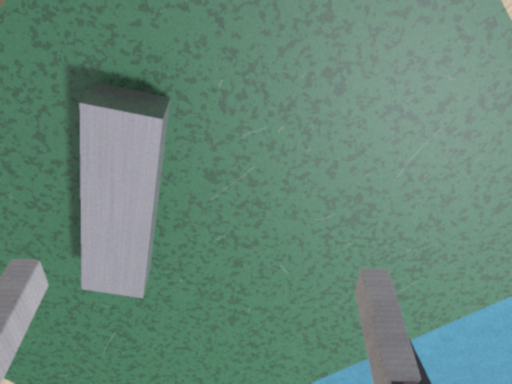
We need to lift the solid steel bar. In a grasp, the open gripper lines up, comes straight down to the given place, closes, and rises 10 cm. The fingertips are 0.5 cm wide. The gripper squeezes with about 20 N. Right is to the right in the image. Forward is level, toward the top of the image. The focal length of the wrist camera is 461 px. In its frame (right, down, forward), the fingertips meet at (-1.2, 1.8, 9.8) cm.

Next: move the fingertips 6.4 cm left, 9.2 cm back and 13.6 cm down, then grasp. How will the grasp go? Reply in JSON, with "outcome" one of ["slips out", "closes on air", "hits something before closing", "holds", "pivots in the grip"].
{"outcome": "holds"}

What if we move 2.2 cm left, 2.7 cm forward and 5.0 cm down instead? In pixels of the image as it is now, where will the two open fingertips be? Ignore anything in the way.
(4, 58) and (256, 66)

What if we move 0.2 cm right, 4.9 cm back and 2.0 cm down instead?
(120, 333) and (332, 338)

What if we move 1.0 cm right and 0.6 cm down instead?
(98, 252) and (395, 261)
